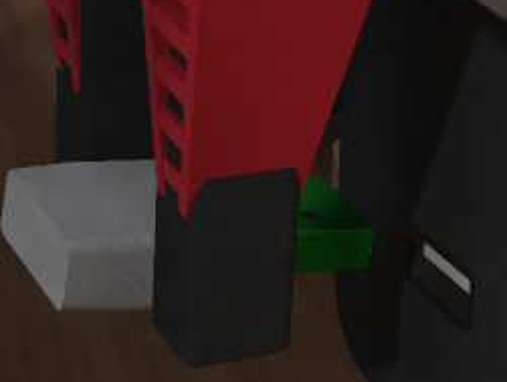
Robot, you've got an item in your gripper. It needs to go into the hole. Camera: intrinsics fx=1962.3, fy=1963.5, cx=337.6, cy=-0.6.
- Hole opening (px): (439,277)
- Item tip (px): (344,221)
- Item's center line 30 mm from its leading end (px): (59,236)
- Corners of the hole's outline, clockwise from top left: (412,230), (470,280), (467,325), (409,273)
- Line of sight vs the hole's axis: 63°
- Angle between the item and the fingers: 83°
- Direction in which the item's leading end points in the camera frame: [0.87, 0.01, 0.49]
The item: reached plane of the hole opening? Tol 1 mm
No
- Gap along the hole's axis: 11.0 mm
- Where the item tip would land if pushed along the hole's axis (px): (442,206)
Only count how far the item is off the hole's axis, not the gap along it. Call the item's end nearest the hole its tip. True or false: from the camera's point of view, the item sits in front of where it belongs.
True
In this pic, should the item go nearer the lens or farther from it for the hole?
Farther
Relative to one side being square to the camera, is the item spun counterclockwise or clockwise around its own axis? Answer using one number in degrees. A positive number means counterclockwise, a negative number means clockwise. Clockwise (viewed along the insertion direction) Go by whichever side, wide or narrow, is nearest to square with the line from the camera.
-27
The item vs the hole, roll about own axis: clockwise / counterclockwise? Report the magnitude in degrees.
Clockwise, 3°
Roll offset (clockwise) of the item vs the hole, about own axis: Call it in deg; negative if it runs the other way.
3
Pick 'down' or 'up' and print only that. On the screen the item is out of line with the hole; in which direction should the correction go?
down
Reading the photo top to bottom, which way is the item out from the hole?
Toward the top
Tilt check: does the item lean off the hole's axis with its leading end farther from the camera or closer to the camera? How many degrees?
Farther, 5°
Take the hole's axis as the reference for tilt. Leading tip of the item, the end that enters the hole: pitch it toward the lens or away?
Toward the lens
